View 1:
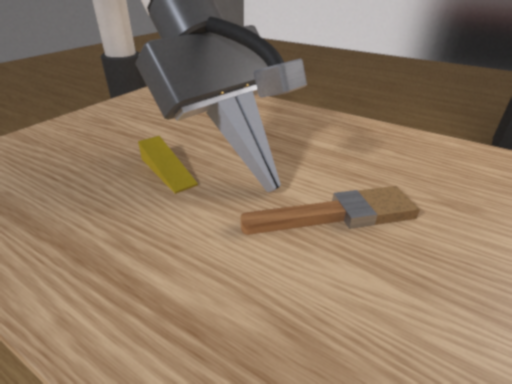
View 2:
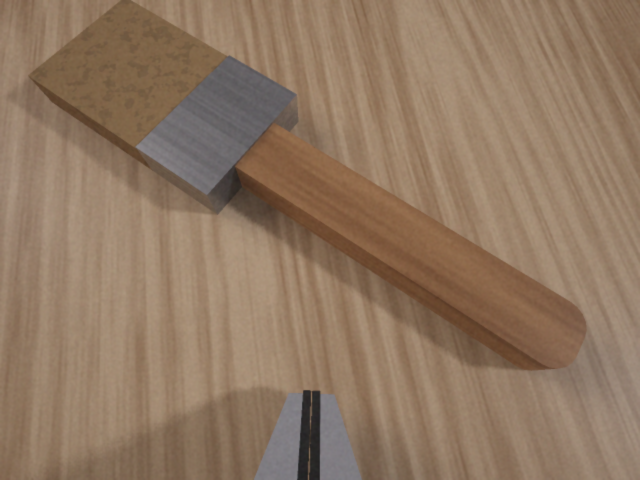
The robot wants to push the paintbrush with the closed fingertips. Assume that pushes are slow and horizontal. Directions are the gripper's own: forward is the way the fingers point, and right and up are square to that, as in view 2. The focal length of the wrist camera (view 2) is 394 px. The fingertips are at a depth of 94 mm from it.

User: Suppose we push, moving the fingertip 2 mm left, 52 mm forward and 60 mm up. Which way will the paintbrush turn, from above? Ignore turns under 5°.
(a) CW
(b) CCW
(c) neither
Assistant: b

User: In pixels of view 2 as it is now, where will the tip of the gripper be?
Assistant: (315, 131)

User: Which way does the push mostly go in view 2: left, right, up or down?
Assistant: up

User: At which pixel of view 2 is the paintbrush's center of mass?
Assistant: (255, 153)

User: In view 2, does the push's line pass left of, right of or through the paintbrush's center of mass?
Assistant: Right of it

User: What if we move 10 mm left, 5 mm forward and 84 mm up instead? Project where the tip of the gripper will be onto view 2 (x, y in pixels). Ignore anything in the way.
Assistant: (267, 16)
